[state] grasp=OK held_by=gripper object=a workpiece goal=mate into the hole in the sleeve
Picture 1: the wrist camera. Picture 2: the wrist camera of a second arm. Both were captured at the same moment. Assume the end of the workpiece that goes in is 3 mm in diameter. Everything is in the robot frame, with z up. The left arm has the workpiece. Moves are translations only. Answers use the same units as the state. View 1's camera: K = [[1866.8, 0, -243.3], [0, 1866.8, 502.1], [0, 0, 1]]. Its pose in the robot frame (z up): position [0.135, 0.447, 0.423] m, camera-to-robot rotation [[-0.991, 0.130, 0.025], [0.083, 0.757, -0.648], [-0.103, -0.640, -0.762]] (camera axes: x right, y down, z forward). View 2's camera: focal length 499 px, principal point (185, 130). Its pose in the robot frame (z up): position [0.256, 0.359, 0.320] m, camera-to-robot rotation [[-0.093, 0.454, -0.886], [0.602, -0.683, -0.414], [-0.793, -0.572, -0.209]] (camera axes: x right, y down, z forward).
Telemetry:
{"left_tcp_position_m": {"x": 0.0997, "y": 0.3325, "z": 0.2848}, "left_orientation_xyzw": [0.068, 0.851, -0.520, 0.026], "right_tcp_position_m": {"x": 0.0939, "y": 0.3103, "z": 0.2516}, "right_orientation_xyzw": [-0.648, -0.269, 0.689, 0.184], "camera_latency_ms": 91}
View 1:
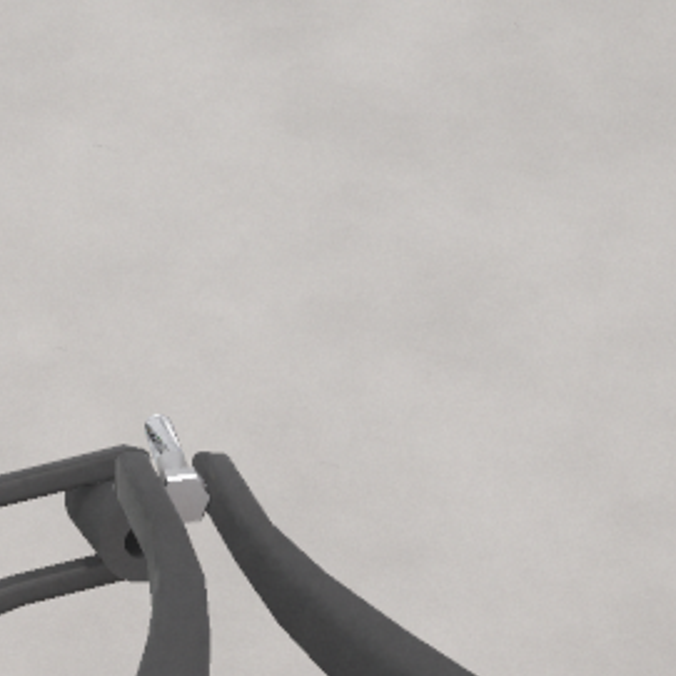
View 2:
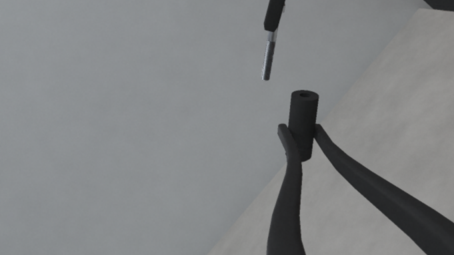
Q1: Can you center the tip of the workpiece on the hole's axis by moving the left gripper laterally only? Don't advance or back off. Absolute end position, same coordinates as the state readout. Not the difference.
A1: {"x": 0.1017, "y": 0.3407, "z": 0.2741}
